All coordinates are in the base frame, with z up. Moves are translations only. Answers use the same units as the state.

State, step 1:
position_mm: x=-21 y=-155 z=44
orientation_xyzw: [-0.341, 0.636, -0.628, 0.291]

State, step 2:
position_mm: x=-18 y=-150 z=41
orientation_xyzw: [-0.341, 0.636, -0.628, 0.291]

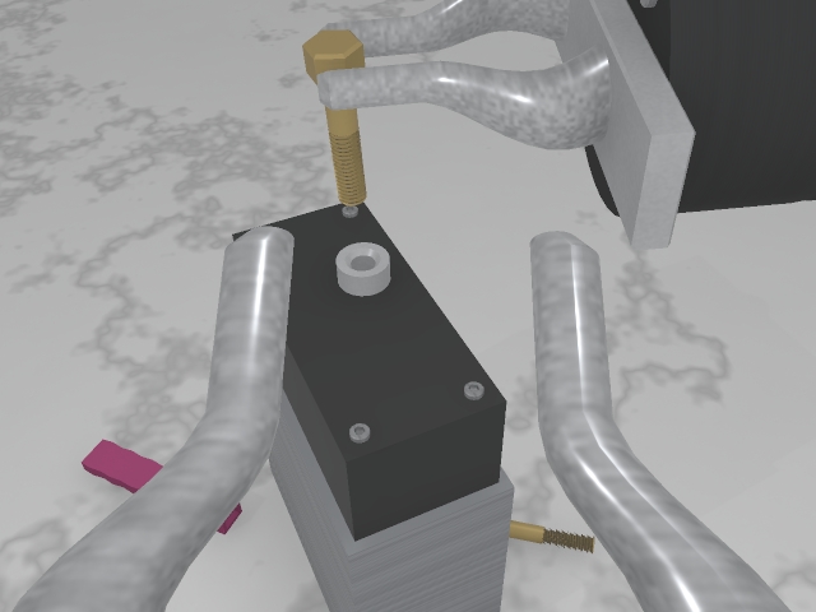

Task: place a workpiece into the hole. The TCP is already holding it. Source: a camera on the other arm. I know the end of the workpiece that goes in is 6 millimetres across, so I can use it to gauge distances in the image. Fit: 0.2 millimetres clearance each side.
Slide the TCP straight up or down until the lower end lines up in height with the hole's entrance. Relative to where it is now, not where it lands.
x=0 y=0 z=-38
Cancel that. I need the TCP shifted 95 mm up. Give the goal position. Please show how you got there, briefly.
Now at x=-18 y=-150 z=41
Move by x=0 y=0 z=95
x: -18 + 0 = -18
y: -150 + 0 = -150
z: 41 + 95 = 136
Answer: x=-18 y=-150 z=136
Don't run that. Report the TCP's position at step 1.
x=-21 y=-155 z=44
